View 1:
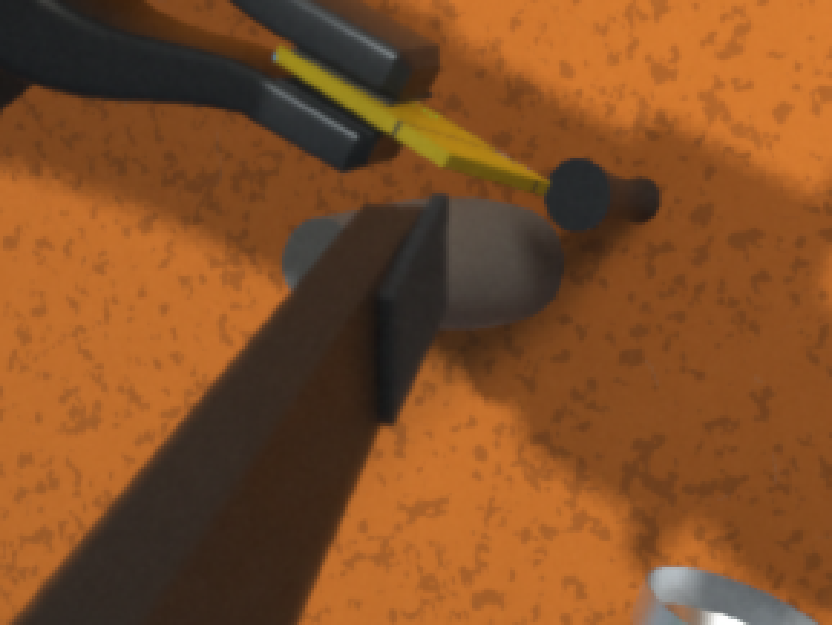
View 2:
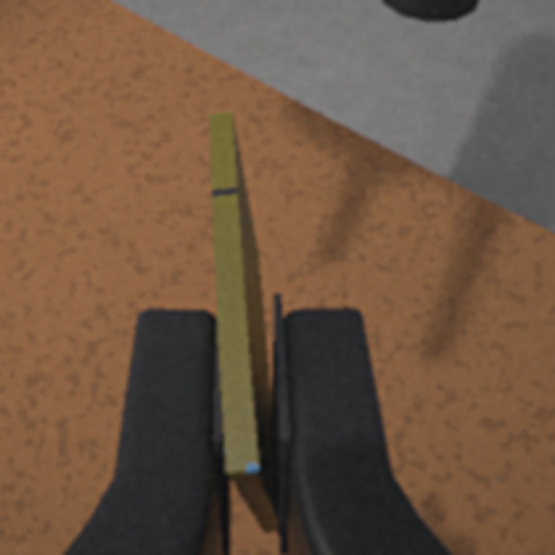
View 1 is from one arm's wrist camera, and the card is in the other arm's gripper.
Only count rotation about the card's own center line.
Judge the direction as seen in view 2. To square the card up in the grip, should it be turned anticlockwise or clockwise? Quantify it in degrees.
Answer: 6° clockwise

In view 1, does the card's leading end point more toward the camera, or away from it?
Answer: toward
